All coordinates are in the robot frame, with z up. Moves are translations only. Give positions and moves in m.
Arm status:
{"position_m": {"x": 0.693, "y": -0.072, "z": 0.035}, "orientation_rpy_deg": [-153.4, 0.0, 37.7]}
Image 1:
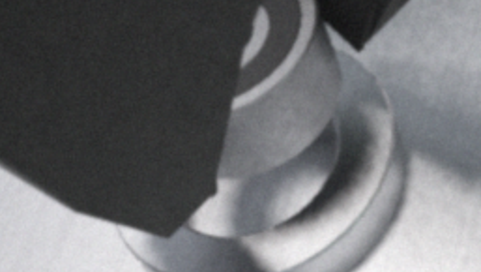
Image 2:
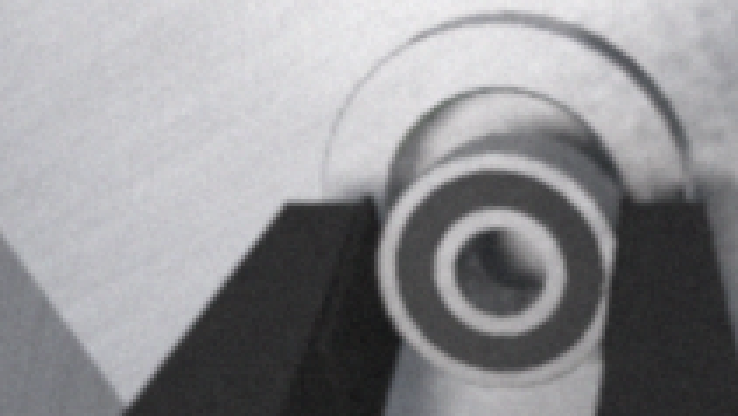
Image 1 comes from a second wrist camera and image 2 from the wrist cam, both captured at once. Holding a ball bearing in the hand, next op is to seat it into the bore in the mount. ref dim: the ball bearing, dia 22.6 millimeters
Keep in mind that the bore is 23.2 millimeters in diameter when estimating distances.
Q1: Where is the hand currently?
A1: {"x": 0.693, "y": -0.072, "z": 0.035}

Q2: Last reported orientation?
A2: [-153.4, 0.0, 37.7]
